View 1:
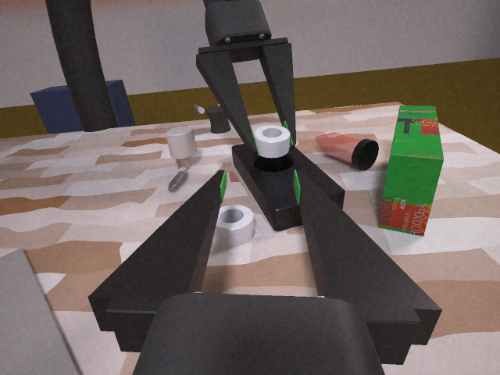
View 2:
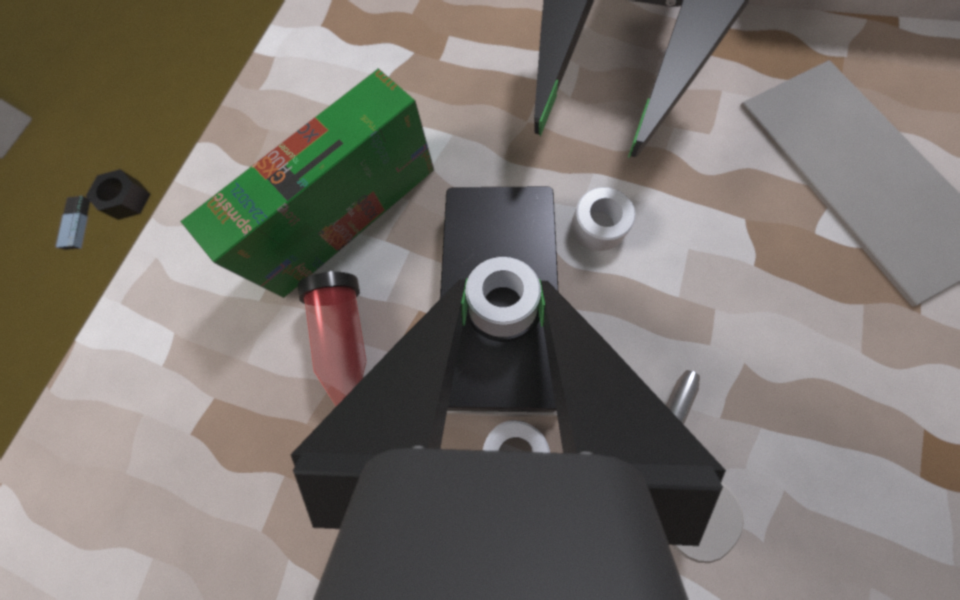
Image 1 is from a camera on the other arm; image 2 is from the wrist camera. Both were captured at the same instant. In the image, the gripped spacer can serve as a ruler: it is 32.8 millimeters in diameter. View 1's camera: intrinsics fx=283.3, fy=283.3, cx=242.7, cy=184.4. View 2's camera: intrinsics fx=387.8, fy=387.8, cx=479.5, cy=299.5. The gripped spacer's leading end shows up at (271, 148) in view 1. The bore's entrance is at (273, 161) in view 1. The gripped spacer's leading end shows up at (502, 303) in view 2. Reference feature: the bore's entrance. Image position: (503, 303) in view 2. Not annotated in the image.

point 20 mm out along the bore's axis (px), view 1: (272, 141)
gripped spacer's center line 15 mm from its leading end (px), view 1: (271, 134)
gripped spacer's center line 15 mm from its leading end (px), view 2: (503, 290)
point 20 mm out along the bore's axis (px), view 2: (504, 288)
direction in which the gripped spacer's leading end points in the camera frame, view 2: [0.05, 0.42, 0.91]
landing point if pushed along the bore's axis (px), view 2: (502, 311)
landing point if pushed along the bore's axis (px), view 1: (271, 159)

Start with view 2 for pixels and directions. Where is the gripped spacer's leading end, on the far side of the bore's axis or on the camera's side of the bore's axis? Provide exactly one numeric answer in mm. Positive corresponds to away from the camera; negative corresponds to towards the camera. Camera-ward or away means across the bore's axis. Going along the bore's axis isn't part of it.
-4.4

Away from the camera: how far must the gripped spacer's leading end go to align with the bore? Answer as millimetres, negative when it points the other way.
4.4

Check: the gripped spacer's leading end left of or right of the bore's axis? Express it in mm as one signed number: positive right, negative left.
-0.3

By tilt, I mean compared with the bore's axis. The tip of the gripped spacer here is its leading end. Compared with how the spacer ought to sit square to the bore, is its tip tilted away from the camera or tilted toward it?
Toward it
